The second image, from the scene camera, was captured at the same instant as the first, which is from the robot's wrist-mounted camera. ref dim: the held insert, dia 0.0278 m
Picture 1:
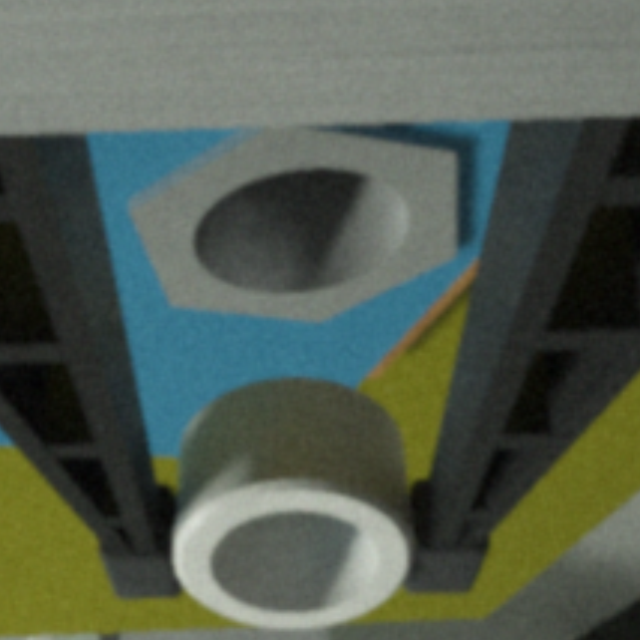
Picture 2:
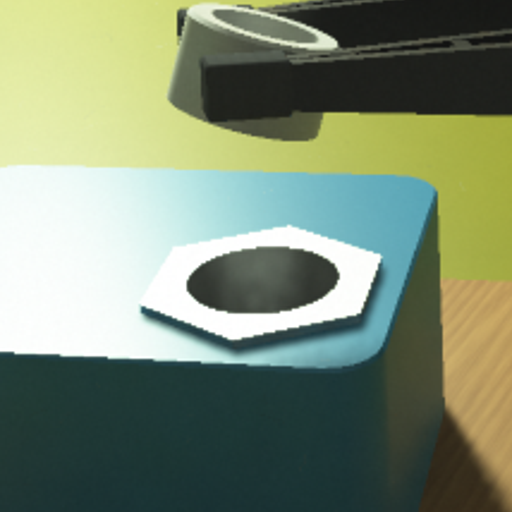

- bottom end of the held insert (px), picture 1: [291, 459]

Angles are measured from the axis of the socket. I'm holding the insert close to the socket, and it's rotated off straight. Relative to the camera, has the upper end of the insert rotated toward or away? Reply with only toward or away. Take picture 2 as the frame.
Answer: away
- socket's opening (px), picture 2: [262, 279]

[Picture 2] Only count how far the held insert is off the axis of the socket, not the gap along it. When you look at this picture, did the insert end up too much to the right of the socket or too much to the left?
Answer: left

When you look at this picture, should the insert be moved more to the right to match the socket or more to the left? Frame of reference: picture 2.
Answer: right
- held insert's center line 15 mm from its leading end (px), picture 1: [293, 555]
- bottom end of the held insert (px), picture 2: [242, 114]
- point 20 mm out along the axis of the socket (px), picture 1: [317, 375]
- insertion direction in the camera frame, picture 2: [0.06, 0.92, 0.38]
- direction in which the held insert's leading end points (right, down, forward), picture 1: [0.01, -0.82, 0.58]

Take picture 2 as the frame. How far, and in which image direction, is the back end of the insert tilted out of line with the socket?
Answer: 18° to the right

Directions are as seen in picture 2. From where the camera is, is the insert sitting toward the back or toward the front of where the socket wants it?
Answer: back

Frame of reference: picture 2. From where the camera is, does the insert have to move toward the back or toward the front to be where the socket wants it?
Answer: front
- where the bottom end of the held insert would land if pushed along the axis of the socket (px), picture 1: [267, 243]
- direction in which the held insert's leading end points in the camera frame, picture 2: [-0.25, 0.94, 0.24]
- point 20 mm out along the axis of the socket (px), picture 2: [255, 177]
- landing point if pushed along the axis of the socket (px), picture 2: [254, 269]
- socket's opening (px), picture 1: [300, 236]
